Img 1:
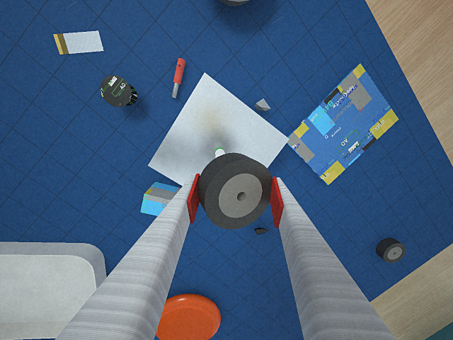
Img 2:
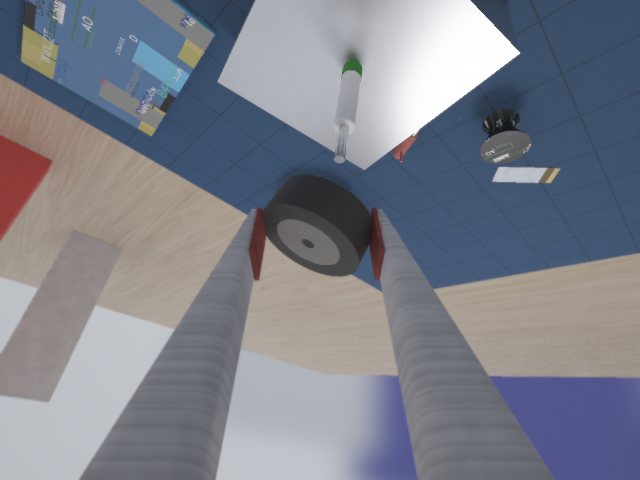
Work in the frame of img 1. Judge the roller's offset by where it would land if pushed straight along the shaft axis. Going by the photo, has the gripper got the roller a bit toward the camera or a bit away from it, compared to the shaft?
A bit away from the camera, 4.2 mm.
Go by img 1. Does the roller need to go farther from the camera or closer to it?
Closer to the camera, by 4.2 mm.
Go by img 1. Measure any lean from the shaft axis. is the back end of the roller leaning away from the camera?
yes
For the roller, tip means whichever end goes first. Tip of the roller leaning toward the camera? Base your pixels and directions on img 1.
Yes
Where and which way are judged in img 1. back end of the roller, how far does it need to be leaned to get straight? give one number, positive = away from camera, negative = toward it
-8°
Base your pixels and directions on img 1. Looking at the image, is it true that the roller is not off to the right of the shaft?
No
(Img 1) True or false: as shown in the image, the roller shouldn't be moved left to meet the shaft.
False
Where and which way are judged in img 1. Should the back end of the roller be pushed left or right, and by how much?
Left, 17°
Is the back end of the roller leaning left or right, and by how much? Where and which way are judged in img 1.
Right, 17°
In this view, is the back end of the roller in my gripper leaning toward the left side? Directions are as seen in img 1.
No
